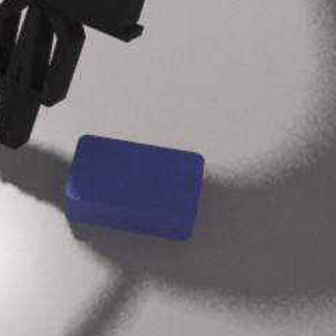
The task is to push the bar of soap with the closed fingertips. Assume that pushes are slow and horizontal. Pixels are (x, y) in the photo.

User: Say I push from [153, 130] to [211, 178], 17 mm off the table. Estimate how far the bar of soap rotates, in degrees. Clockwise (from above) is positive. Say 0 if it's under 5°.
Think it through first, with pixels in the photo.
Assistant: In the photo, it goes mostly right.
The center of mass is at [134, 186]. Projected to the push's height, it's at [134, 181].
The push's line passes above the center of mass.
Pushing right, above the center of mass, turns it clockwise.
Answer: 20
